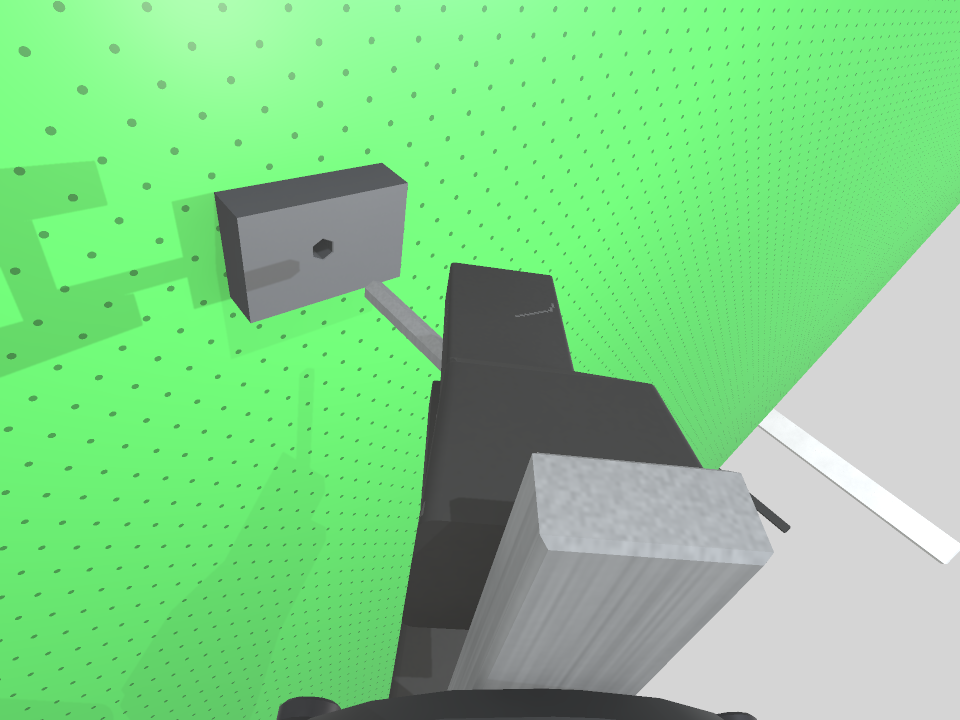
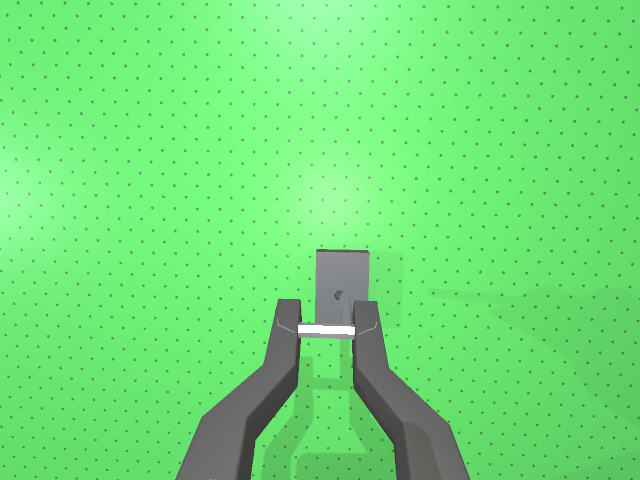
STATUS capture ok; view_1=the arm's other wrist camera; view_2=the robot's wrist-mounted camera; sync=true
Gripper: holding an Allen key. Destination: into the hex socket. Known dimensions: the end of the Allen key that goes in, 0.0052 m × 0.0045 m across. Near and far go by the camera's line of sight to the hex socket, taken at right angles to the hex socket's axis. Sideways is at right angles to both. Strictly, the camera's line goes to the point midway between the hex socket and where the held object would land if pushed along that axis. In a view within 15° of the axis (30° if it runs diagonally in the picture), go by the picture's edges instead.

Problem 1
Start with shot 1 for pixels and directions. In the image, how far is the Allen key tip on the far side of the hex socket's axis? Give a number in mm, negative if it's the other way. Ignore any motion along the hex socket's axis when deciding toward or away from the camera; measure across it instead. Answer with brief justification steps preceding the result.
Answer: Shot 1: leading end at x=372, y=289, hex socket at x=323, y=249
Shot 2: leading end at x=345, y=296, hex socket at x=339, y=295
Let g be the gap along the axis, d the offset away from shot 1's camera, and s the offset downward in shot 1
s ≈ -1.6 mm
In shot 1 it looks 13.5 mm out along the axis: 0.67 g + 0.74 d + 0.01 s = 13.5
In shot 2 it looks 2.5 mm across the axis (right is positive): 0.88 d + 0.48 s = 2.5
Solving: g = 16.1 mm, d = 3.7 mm
So: 3.7

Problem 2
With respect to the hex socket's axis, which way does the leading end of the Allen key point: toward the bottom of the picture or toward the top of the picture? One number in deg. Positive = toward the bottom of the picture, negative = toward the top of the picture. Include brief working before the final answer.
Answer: Leading end at x=372, y=289
20 mm back along its center line: x=424, y=338
If it were straight, that would be at x=424, y=340
The difference has a component of 1.5 px toward the top of the picture
At about 4.77 px/mm, that's 1.5 / 4.77 = 0.3 mm
Its rear end leans asin(0.3 / 20) = 1° that way, so its leading end points toward the bottom of the picture
So: 1

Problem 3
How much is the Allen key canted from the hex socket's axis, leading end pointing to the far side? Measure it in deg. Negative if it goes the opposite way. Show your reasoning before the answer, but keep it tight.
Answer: Leading end at x=372, y=289
20 mm back along its center line: x=424, y=338
If it were straight, that would be at x=424, y=340
The difference has a component of 1.2 px to the near side
At about 2.73 px/mm, that's 1.2 / 2.73 = 0.4 mm
Its rear end leans asin(0.4 / 20) = 1° that way, so its leading end points to the far side
So: 1

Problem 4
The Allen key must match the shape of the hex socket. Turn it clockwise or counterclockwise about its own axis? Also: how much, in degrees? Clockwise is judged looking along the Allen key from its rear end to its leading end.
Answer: 0°
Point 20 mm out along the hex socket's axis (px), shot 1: x=369, y=295
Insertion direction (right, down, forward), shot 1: [-0.64, -0.59, 0.49]
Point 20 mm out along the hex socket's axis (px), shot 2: x=340, y=306
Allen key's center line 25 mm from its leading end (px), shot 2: x=345, y=312
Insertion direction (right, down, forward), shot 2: [0.02, -0.10, 0.99]
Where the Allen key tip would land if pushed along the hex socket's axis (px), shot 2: x=343, y=289
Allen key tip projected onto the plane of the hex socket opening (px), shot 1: x=336, y=253
